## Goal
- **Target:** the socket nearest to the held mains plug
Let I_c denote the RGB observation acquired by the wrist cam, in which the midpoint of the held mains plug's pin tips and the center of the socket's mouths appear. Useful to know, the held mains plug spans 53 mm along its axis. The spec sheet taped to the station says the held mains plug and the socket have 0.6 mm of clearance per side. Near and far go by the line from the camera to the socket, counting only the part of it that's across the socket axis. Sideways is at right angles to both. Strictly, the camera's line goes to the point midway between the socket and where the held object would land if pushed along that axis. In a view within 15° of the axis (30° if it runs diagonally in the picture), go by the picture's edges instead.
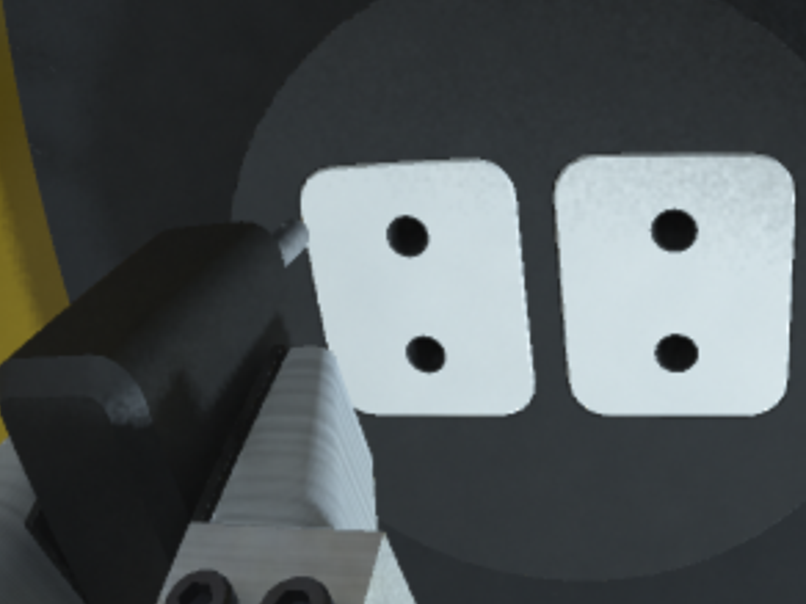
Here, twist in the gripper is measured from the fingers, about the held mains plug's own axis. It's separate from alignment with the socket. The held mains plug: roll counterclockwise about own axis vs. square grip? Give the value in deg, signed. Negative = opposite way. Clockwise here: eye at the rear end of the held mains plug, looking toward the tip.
1
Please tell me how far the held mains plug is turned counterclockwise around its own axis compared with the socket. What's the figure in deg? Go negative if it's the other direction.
1
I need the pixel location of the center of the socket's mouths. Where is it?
[416, 297]
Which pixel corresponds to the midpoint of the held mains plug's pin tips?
[310, 298]
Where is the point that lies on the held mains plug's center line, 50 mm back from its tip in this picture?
[125, 534]
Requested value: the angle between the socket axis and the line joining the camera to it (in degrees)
31°
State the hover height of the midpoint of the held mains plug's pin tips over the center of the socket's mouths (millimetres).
11.9 mm
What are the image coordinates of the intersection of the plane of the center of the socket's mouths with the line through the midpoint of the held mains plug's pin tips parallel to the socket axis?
[340, 263]
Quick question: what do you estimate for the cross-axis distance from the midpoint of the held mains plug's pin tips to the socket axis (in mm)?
12.5 mm
